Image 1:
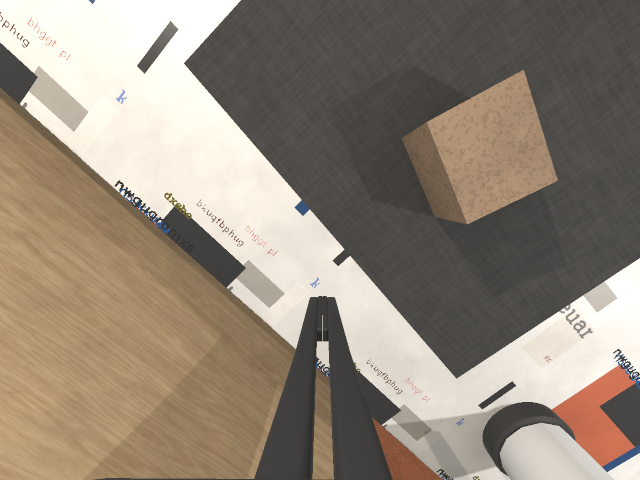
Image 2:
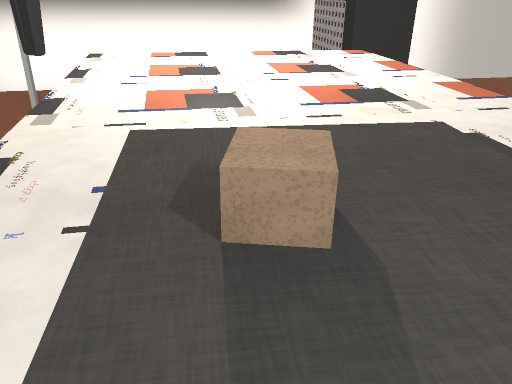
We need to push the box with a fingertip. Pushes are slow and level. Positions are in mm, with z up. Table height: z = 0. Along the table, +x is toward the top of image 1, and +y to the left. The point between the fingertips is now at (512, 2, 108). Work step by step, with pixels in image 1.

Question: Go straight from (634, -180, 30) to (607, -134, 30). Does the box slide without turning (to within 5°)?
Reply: Center of mass: (470, 157)
Path: (564, 104) to (497, 143)
The line of the push goes through the center of mass.
That leaves almost no lever to turn it.
Answer: Yes.
